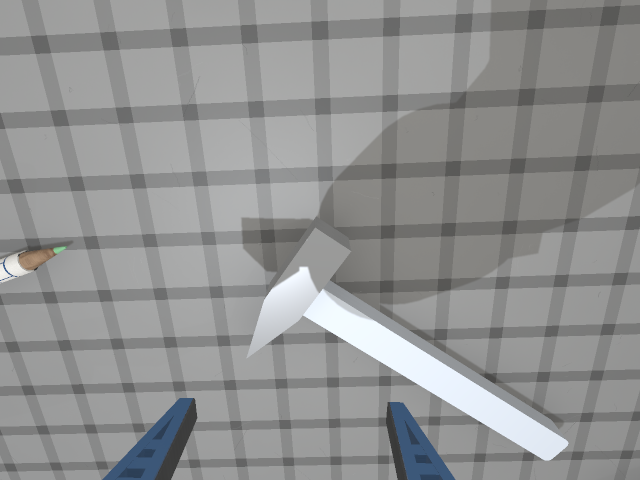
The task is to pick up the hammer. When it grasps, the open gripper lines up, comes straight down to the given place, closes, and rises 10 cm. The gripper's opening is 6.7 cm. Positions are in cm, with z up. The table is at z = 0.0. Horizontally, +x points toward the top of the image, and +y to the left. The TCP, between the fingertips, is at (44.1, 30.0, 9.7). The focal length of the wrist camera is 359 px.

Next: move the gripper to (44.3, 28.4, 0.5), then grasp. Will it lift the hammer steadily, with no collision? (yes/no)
no
